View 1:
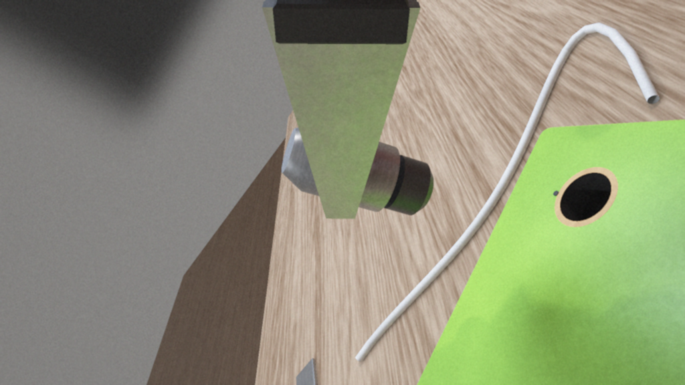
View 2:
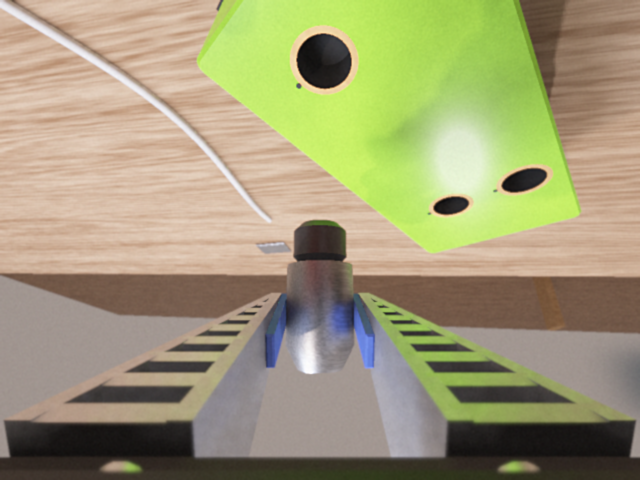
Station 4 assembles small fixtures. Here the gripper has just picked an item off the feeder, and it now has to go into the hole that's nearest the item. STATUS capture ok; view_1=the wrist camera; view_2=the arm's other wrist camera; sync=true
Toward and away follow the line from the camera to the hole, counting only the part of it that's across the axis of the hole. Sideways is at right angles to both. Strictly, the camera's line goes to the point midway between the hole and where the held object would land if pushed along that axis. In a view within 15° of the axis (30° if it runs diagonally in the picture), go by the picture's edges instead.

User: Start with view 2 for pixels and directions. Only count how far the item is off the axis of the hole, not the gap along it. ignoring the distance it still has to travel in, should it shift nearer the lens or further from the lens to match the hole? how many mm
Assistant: nearer the lens, 29.3 mm
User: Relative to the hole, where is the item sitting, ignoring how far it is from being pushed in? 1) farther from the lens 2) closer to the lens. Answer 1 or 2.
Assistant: 1
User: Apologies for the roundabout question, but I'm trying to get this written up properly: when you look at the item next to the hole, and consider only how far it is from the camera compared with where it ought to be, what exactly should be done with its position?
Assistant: Move it closer to the camera
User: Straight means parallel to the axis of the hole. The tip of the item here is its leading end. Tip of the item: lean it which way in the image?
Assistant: Right
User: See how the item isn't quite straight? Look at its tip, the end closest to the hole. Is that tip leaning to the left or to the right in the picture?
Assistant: Left
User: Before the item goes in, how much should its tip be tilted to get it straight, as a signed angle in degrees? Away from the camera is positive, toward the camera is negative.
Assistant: +14°
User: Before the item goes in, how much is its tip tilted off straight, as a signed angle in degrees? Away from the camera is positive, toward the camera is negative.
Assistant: -14°
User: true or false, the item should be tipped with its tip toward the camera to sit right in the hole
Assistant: false
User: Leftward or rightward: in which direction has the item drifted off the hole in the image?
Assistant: Rightward
